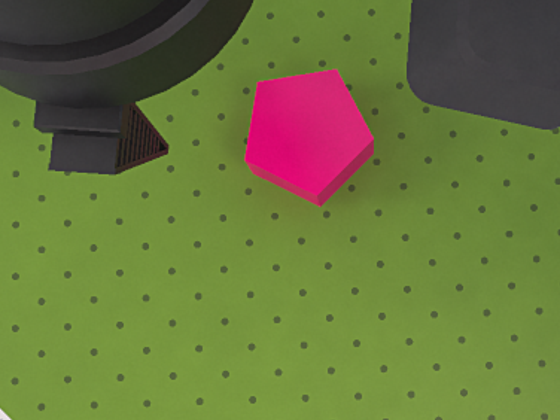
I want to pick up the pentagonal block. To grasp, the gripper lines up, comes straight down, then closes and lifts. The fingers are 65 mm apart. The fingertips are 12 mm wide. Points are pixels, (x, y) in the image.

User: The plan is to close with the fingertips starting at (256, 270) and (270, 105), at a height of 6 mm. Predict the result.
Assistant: A finger hits the pentagonal block on the way in.
